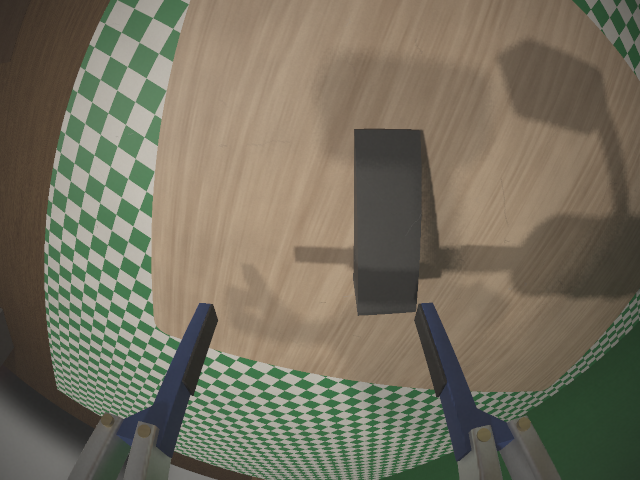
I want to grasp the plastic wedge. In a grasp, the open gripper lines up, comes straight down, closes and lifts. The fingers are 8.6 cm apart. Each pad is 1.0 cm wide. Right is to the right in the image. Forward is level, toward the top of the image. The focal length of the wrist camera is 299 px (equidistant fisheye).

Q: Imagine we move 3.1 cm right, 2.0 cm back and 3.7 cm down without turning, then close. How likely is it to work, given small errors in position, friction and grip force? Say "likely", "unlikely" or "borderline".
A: likely
